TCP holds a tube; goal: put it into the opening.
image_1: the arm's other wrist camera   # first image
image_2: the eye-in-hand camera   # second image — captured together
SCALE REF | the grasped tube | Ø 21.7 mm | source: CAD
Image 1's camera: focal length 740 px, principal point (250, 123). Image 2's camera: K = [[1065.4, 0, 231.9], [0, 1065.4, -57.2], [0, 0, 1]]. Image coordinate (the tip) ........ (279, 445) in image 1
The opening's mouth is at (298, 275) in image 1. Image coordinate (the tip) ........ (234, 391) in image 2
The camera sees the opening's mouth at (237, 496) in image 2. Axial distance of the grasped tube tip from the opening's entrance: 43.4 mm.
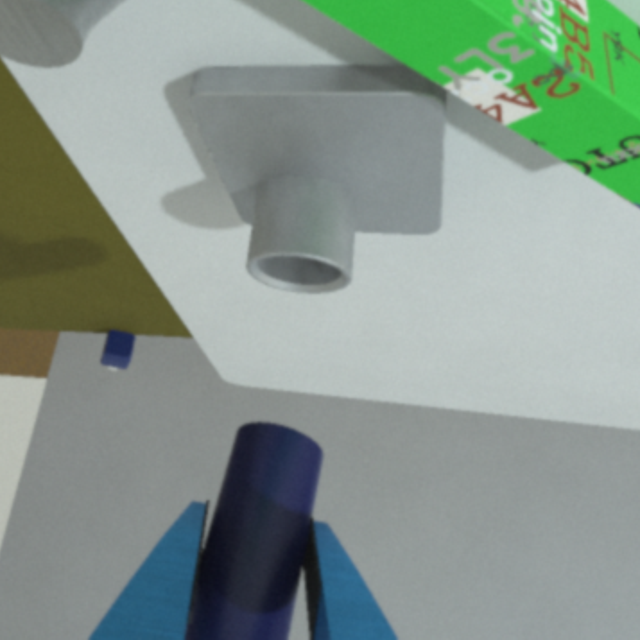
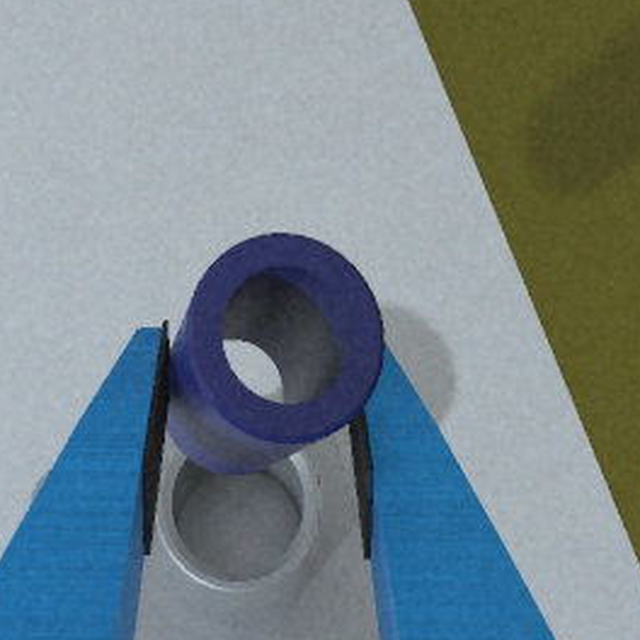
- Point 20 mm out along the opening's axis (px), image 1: (290, 348)
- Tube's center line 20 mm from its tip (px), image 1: (258, 532)
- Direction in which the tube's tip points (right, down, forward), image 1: [0.26, -0.65, 0.72]
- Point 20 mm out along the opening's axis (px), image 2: (236, 452)
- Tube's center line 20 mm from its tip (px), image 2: (253, 369)
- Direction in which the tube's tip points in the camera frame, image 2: [-0.12, 0.50, 0.86]
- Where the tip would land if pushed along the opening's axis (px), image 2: (237, 496)
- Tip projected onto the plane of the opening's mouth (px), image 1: (298, 275)

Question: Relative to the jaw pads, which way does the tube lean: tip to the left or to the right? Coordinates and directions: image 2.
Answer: Left

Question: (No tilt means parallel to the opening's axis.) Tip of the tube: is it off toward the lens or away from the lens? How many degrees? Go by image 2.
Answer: Away from the lens, 15°

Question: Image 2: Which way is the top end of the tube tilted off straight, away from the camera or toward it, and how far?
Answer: Toward the camera, 15 degrees

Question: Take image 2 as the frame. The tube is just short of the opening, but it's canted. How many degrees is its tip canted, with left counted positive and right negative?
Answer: +7°

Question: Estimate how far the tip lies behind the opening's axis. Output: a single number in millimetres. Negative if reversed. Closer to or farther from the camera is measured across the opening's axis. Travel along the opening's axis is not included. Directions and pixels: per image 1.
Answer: 0.0
